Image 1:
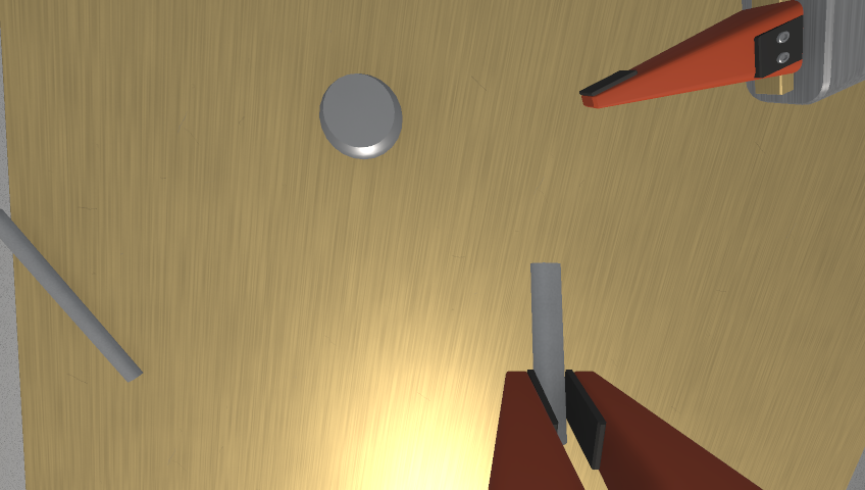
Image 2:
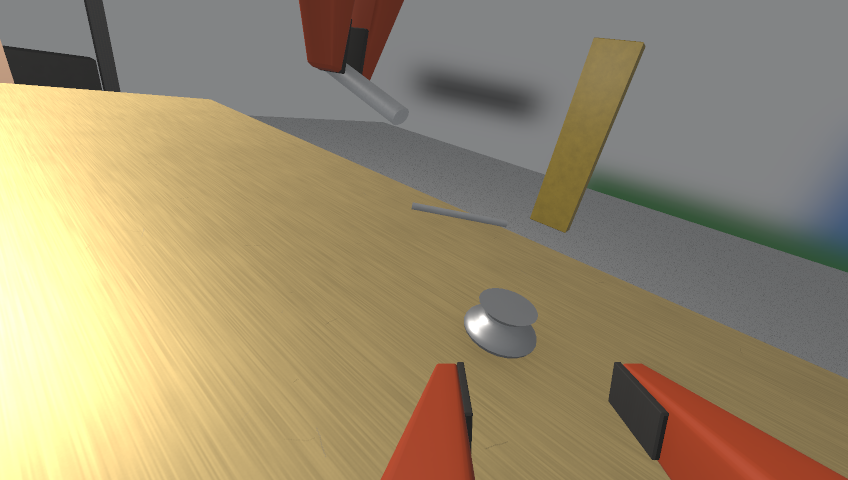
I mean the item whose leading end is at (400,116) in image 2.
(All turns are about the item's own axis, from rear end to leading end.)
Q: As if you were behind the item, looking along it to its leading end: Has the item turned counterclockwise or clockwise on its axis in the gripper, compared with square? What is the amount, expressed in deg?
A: clockwise, 24°
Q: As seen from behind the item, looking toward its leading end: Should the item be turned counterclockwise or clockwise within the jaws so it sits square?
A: counterclockwise
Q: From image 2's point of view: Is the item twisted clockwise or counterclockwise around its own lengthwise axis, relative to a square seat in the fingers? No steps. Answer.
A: counterclockwise
